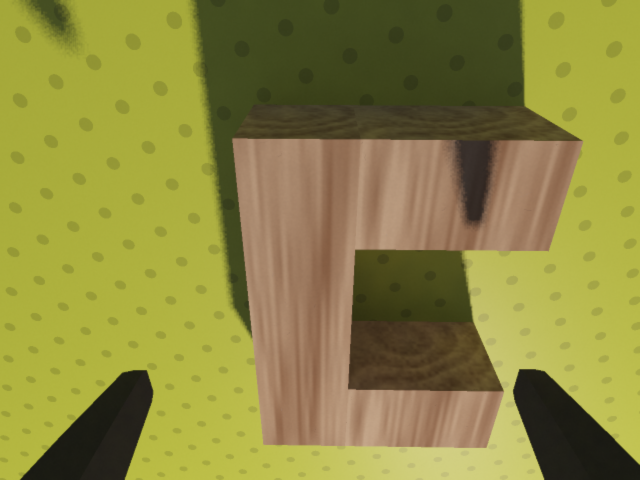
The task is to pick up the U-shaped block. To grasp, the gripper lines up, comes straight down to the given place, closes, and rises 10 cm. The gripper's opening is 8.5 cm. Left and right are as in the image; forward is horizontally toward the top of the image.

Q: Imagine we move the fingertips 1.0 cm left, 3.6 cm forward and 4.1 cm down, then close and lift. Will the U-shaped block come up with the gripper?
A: No

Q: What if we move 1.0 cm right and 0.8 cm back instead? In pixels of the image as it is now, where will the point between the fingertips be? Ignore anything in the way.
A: (373, 404)

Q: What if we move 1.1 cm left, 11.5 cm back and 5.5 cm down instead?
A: (305, 458)

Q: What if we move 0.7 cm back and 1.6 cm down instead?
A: (330, 352)

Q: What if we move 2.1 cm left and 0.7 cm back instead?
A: (245, 401)

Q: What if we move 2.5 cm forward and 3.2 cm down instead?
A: (331, 219)

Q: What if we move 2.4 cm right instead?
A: (434, 381)

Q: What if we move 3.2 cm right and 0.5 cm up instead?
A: (476, 400)
